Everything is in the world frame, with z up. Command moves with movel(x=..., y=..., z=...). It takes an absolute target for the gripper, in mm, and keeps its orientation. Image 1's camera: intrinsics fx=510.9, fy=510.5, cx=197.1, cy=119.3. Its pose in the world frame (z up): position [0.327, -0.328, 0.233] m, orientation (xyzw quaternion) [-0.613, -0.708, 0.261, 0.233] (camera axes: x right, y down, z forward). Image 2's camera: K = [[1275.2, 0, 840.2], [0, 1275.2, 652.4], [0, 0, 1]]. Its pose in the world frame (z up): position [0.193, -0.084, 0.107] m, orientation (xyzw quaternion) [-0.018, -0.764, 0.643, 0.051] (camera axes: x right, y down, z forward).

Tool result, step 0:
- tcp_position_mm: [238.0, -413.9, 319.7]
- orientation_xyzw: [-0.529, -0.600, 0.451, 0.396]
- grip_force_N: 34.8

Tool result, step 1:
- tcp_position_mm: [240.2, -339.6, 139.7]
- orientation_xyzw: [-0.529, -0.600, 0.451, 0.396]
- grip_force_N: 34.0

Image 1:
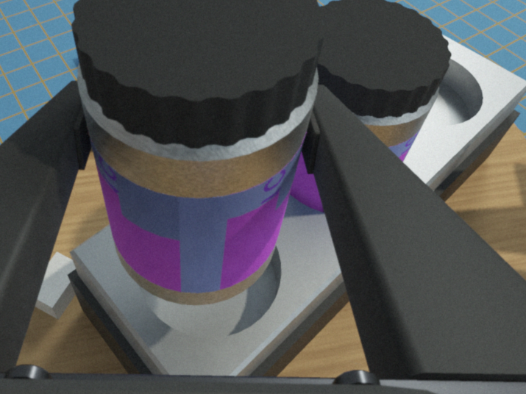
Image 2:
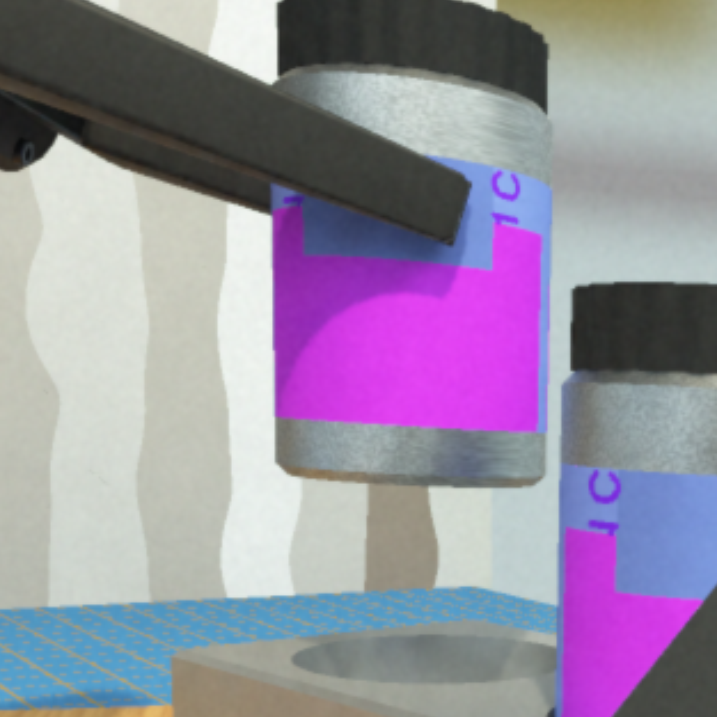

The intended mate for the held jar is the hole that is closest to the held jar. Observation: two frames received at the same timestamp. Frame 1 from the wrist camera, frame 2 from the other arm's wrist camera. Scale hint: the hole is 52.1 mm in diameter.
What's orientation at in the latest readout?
[-0.529, -0.600, 0.451, 0.396]

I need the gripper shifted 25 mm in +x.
movel(x=265.2, y=-339.6, z=139.7)

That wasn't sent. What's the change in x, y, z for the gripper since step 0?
[2.2, 74.3, -180.0]
